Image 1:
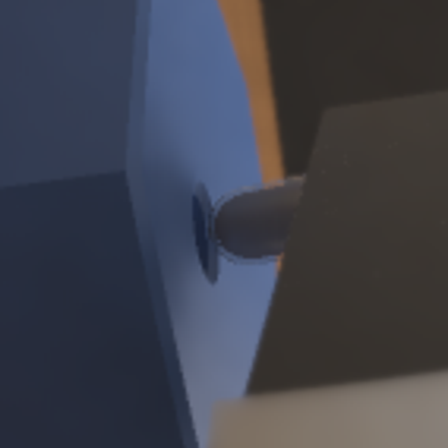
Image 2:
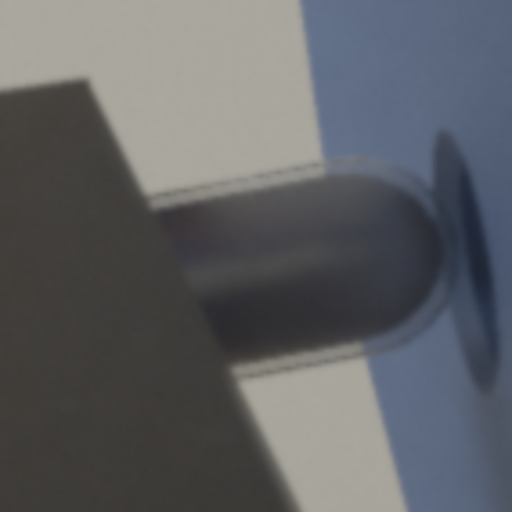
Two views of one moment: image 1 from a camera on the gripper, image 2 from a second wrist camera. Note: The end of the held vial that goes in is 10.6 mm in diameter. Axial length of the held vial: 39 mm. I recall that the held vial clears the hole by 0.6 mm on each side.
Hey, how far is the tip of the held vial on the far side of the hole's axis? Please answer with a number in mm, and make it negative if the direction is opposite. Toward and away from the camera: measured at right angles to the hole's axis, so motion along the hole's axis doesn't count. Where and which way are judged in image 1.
2
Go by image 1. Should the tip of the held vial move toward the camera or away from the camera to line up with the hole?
toward
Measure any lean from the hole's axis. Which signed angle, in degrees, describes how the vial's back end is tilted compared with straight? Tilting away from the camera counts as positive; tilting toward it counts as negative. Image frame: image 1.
-1.8°
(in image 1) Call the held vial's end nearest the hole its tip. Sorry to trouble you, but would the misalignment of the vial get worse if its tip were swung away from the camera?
Yes
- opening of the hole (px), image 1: (206, 233)
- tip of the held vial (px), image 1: (210, 233)
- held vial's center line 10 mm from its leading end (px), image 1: (281, 220)
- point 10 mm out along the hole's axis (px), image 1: (279, 223)
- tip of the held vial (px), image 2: (453, 237)
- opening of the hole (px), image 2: (464, 262)
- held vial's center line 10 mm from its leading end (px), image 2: (268, 272)
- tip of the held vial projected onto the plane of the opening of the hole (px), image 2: (457, 236)
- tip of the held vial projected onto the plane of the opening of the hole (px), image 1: (208, 233)
